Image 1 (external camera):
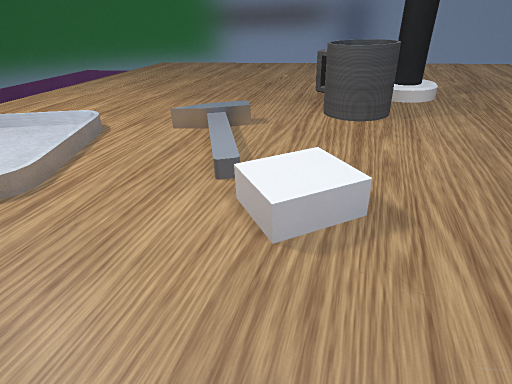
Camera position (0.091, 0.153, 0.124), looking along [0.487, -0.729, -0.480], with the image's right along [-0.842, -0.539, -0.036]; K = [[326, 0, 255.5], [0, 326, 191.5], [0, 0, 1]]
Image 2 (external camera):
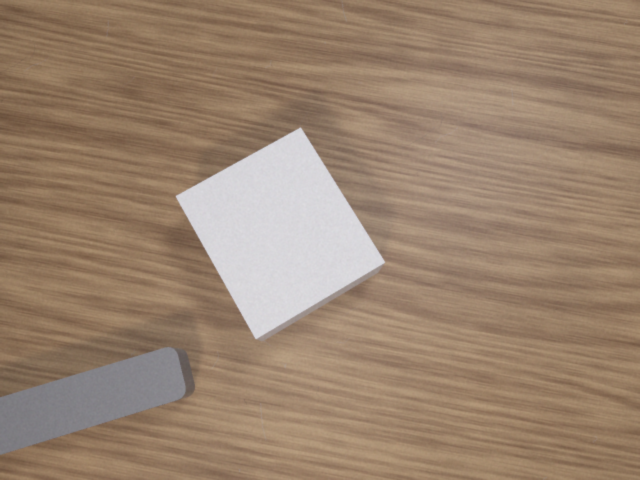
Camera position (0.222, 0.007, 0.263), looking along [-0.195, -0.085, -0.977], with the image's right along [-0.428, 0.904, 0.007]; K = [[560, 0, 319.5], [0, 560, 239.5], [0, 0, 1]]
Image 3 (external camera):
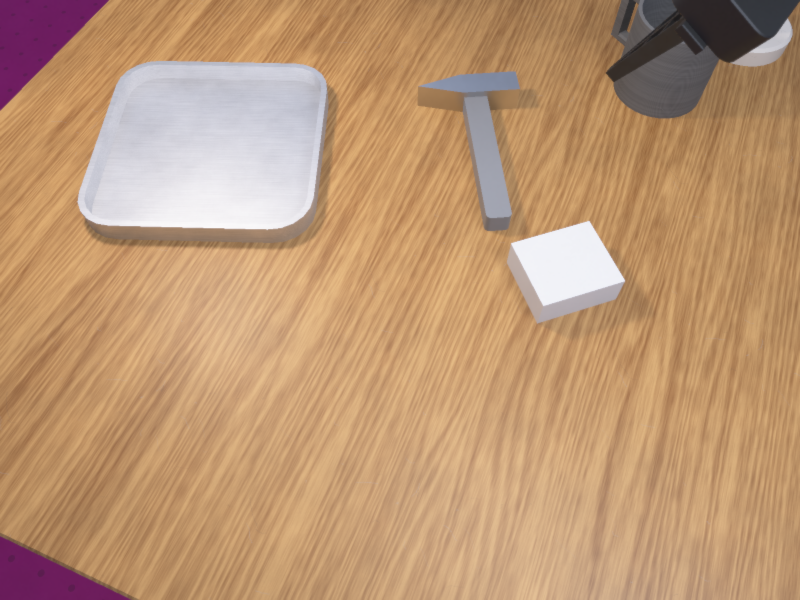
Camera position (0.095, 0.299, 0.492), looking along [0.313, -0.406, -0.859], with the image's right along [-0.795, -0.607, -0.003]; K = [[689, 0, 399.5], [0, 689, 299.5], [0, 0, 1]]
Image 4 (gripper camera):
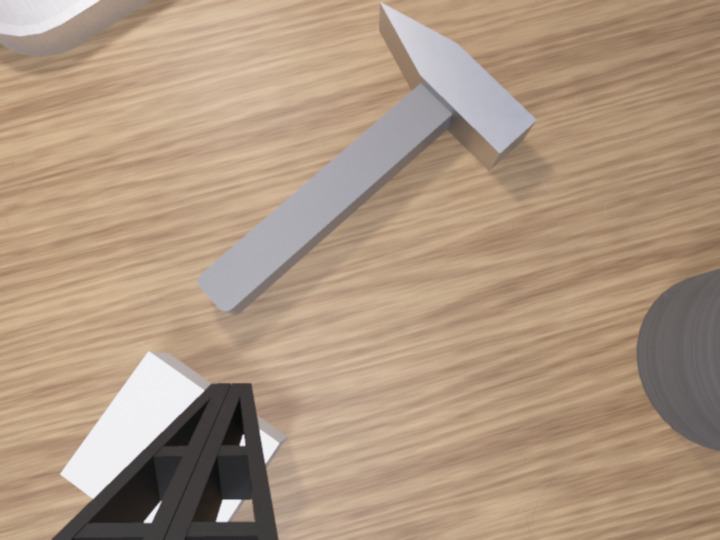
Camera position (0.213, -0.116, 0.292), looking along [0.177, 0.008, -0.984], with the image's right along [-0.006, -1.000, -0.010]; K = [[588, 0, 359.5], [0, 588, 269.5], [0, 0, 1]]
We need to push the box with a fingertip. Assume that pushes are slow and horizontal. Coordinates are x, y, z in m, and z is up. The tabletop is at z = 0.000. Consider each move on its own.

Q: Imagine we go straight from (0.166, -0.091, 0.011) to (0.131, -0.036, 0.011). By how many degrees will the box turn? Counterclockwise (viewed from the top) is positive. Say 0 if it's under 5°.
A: -12

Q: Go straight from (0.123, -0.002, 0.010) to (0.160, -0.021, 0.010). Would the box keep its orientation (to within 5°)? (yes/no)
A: yes

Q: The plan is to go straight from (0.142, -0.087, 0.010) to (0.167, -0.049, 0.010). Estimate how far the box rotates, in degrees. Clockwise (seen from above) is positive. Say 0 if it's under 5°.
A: 0

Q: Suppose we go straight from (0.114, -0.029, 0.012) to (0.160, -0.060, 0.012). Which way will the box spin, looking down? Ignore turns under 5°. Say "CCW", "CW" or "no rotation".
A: CCW

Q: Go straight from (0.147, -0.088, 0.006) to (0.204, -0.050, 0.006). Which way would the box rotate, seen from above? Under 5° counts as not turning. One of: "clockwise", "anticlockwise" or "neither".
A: anticlockwise

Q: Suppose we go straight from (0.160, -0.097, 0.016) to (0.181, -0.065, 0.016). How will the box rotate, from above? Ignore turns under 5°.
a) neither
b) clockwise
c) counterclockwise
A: c

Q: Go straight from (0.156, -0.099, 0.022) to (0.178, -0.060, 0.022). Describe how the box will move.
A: It slides, and turns counterclockwise by about 10° (seen from above).
